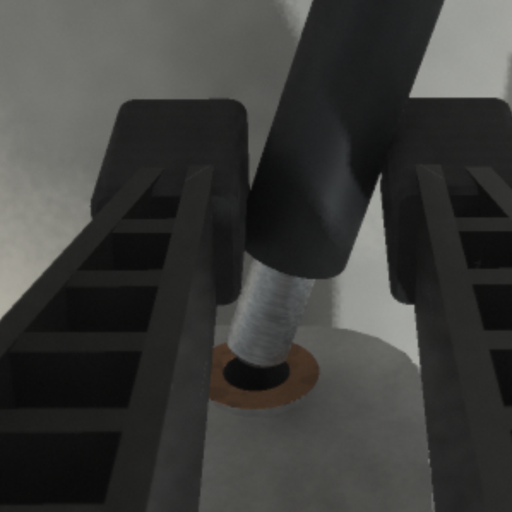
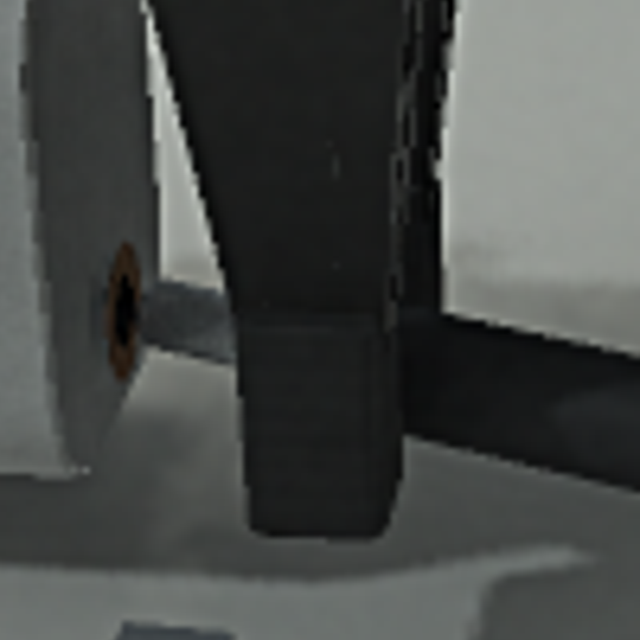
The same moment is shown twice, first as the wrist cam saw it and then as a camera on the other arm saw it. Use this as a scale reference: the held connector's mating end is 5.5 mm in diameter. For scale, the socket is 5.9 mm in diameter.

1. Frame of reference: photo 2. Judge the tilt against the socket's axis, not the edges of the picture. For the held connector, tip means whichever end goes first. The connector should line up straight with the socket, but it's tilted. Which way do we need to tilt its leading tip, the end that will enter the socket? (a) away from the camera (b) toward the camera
b

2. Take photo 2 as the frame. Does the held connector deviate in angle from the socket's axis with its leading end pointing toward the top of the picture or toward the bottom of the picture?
Up

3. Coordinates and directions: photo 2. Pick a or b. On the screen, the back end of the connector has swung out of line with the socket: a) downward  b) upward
a
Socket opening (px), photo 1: (256, 371)
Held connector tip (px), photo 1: (254, 354)
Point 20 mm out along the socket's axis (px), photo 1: (251, 165)
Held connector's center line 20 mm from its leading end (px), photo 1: (324, 153)
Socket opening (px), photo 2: (124, 311)
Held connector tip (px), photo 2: (148, 310)
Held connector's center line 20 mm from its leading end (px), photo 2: (380, 364)
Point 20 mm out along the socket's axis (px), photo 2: (380, 321)
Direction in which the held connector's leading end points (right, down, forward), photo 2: [-0.89, -0.18, 0.43]
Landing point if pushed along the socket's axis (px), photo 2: (124, 309)
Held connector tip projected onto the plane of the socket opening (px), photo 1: (254, 372)

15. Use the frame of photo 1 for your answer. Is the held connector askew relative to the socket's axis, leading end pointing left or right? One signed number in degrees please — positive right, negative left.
-18

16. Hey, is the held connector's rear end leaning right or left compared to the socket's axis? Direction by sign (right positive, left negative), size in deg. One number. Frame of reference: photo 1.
18
